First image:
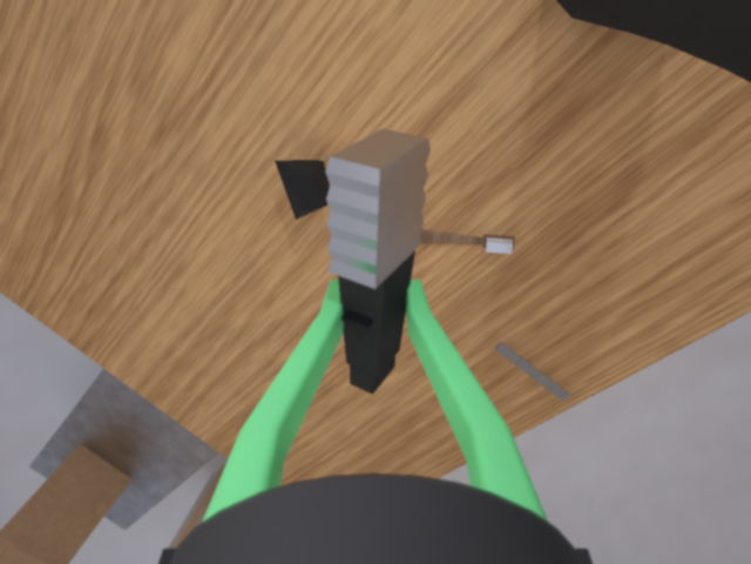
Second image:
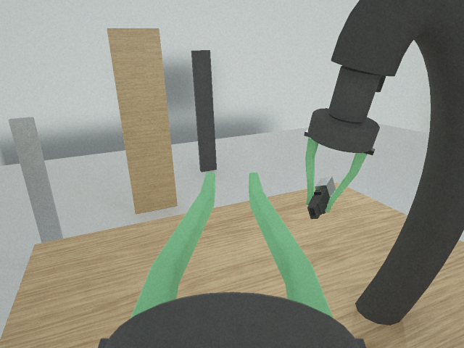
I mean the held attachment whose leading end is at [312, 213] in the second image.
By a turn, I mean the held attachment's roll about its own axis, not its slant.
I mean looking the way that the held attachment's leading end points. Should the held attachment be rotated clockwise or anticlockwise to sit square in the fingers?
Anticlockwise
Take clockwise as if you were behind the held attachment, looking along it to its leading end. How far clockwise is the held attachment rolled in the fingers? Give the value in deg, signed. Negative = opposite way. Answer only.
30
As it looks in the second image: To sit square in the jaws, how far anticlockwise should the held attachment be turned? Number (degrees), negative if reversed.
-30
